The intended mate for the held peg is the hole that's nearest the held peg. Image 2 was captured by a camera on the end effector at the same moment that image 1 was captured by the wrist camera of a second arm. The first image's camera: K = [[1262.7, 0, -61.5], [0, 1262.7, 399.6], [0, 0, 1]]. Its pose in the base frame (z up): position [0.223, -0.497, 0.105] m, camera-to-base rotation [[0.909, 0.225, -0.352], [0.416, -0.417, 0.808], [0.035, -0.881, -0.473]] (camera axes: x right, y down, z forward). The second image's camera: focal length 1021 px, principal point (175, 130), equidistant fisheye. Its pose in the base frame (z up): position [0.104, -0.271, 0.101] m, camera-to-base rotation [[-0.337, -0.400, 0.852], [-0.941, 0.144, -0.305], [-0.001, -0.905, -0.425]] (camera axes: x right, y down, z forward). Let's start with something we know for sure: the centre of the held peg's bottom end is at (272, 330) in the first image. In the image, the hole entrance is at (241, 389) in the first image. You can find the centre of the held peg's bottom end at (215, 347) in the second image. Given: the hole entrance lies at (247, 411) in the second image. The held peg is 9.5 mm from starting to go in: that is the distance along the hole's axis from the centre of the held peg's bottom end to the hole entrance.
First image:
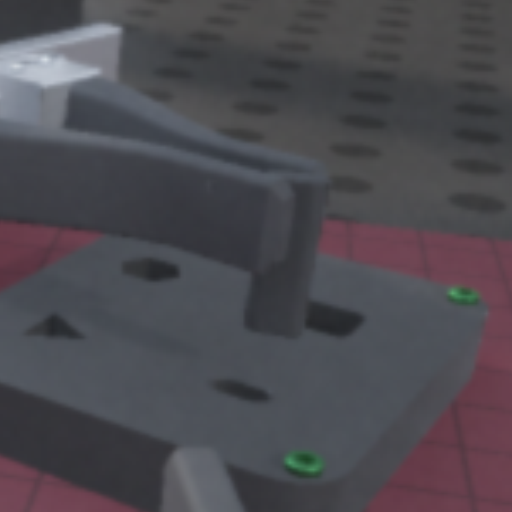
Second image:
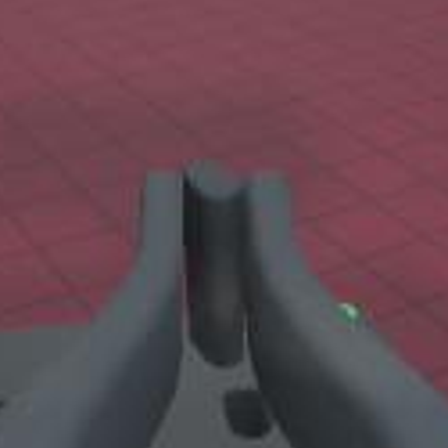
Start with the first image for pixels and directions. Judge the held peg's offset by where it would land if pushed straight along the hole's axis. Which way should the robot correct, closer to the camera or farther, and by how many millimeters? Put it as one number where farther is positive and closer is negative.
-3.1 mm
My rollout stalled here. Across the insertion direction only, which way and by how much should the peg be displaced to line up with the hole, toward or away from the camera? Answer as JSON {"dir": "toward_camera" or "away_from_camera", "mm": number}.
{"dir": "toward_camera", "mm": 3.1}
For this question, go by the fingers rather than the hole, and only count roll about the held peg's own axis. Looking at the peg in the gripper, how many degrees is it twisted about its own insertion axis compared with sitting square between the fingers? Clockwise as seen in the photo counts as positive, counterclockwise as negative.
-26.0°
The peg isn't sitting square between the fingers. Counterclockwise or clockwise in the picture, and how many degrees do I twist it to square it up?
Clockwise, 26.0°
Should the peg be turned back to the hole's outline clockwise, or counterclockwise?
clockwise
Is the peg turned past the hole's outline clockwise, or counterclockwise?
counterclockwise
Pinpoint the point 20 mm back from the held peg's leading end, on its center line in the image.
(292, 206)
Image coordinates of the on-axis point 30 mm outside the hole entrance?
(271, 209)
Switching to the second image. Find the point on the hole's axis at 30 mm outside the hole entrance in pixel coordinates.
(256, 210)
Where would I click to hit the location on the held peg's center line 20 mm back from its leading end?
(211, 212)
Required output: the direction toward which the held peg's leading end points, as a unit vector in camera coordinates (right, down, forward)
[0.05, 0.88, 0.46]
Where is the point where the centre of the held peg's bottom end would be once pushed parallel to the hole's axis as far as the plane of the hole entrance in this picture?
(214, 405)
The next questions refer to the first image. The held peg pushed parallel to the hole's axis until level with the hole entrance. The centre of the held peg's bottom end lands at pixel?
(263, 383)
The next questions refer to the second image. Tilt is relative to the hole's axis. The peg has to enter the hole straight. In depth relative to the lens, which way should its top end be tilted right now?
Away from the lens
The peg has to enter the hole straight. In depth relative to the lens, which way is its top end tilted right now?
Toward the lens
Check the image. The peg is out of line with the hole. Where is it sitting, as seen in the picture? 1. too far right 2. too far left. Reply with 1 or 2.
2
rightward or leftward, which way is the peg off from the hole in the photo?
leftward
